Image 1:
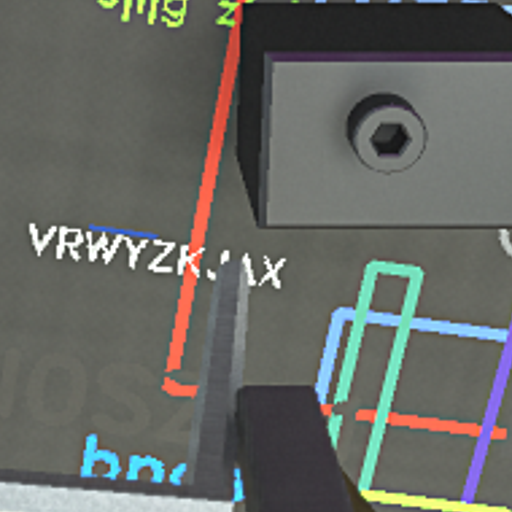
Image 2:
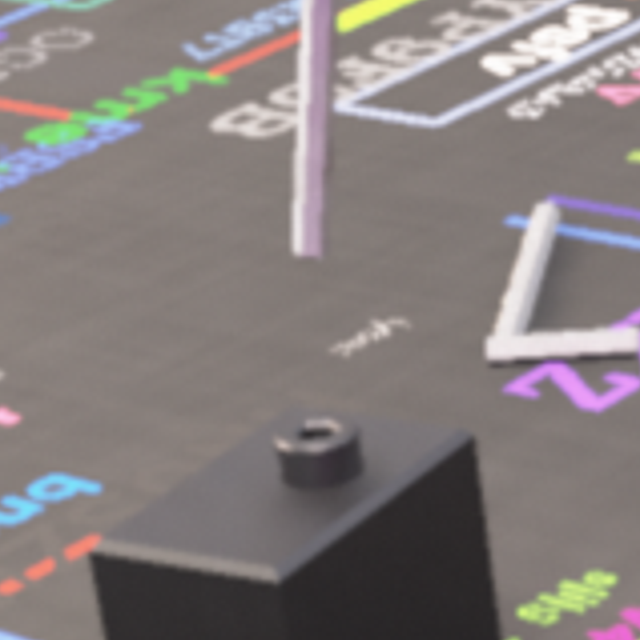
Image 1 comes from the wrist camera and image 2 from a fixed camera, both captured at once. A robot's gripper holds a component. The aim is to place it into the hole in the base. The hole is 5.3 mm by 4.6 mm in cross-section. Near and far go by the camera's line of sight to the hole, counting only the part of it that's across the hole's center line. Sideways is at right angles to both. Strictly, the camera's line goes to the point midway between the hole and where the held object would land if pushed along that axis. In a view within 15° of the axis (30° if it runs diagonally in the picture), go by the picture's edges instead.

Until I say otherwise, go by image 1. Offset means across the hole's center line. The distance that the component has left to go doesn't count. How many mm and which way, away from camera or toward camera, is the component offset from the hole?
3.8 mm away from the camera.
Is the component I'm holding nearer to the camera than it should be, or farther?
It's farther than it should be.
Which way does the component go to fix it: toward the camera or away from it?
Toward the camera, 3.8 mm.
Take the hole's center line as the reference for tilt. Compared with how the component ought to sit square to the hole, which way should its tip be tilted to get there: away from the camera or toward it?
Toward it
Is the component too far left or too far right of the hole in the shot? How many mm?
Left, 27.7 mm
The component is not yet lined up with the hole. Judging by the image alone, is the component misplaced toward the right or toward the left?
Toward the left
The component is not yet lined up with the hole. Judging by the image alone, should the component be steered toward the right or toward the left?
Toward the right
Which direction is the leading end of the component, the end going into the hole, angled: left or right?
right
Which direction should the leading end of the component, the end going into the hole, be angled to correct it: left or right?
left
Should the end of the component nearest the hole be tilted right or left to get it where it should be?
left
